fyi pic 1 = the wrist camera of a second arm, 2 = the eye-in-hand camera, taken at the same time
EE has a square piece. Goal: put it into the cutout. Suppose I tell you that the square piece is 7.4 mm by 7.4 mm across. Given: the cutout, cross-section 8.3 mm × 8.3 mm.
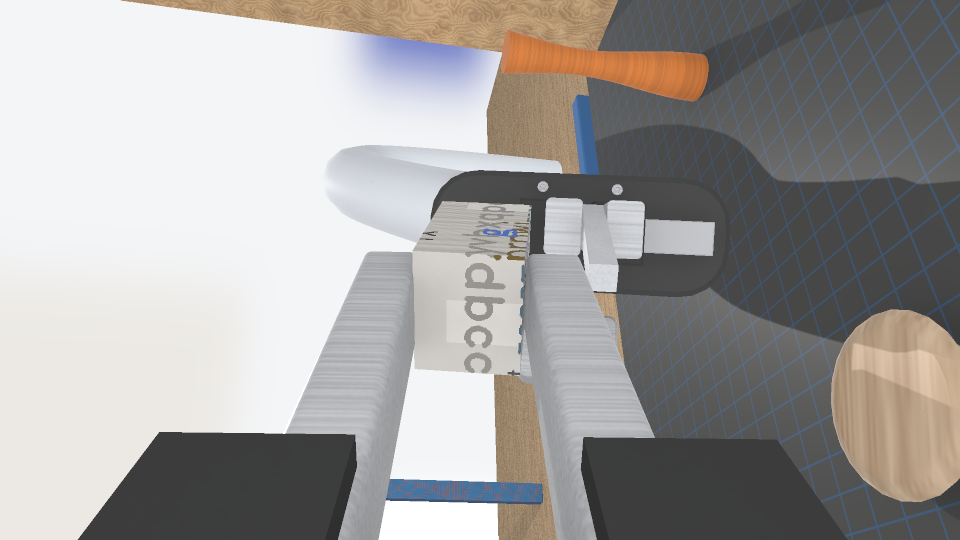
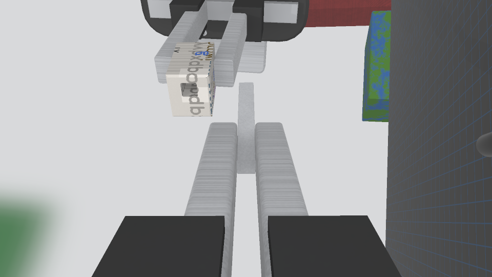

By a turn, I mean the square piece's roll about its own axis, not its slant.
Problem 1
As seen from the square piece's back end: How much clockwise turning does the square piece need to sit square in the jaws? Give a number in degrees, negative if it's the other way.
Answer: 0
